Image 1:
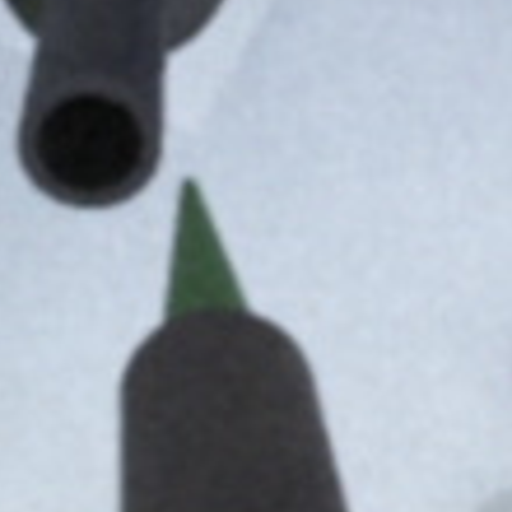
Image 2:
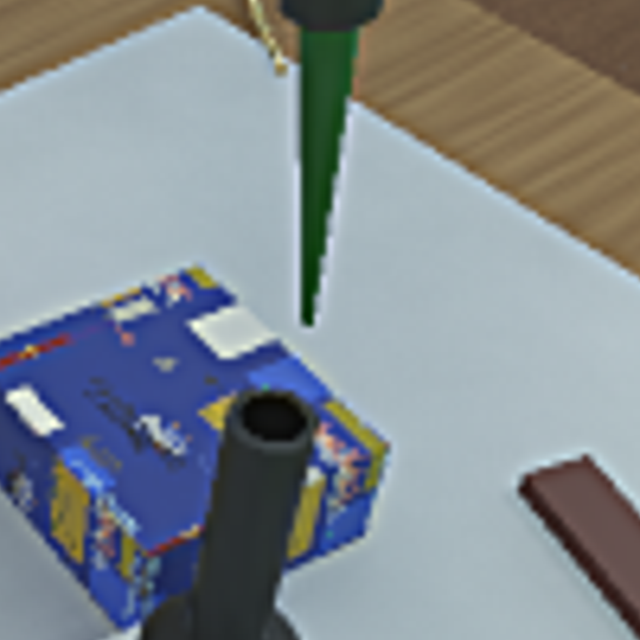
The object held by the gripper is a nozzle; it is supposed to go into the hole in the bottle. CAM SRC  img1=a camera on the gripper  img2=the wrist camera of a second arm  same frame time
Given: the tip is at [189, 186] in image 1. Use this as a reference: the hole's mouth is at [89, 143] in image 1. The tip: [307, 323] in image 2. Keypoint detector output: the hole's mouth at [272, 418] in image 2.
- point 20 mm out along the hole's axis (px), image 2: [293, 322]
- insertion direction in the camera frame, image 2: [-0.06, 0.67, 0.74]
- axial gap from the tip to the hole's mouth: 12.2 mm
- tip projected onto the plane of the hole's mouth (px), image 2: [294, 380]
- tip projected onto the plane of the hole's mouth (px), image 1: [189, 135]
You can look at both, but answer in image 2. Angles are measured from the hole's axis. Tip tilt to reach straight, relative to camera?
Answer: 4.7° away from the camera.
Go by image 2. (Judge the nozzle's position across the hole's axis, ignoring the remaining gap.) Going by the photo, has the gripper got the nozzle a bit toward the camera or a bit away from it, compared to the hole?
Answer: A bit away from the camera, 9.9 mm.
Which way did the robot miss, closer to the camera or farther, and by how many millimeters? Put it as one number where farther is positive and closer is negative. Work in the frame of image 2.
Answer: +9.9 mm
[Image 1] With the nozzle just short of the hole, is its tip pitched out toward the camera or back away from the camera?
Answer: Back away from the camera
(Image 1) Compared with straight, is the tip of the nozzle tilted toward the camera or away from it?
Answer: The tip is tilted 8.4° away from the camera.
